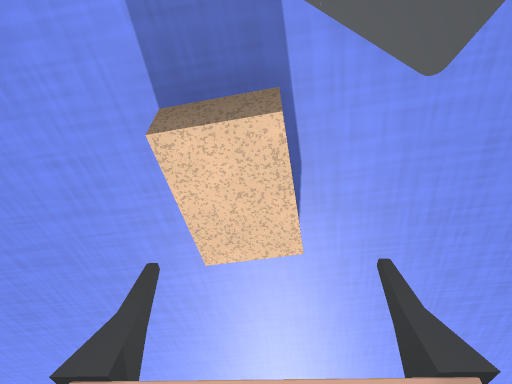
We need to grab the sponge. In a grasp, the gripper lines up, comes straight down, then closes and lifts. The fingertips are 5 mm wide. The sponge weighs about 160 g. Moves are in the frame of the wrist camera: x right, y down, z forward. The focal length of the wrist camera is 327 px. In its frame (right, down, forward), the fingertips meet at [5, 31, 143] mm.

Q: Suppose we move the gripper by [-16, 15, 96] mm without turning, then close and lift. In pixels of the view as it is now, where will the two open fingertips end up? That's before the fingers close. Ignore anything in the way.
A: [176, 256] and [307, 253]

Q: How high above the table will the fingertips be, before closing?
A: 12 mm

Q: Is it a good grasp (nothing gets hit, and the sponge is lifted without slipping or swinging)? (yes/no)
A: no

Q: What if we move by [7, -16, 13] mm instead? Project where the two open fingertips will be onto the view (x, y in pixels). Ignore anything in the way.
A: [180, 225] and [381, 221]

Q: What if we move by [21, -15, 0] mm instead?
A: [207, 231] and [426, 226]

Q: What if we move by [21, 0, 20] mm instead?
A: [211, 256] and [404, 253]

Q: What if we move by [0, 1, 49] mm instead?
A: [183, 248] and [346, 245]
